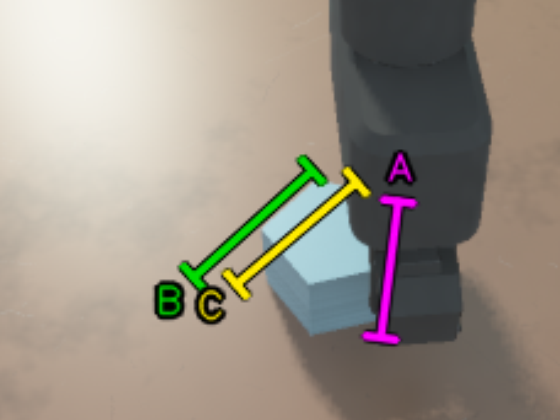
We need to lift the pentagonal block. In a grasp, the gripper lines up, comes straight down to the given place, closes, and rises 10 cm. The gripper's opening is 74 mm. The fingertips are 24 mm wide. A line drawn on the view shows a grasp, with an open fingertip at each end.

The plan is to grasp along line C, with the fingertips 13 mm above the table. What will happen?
It's held firmly, and lifts cleanly.
